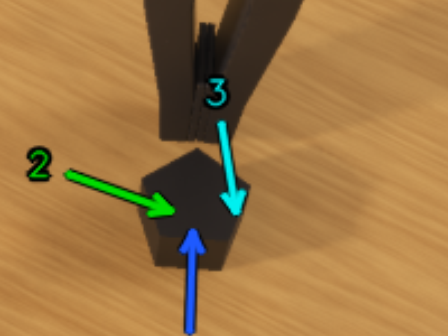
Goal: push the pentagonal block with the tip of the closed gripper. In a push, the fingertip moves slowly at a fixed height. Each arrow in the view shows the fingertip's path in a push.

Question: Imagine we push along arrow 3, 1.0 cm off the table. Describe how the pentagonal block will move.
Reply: It slides, and turns clockwise by about 25° (seen from above).
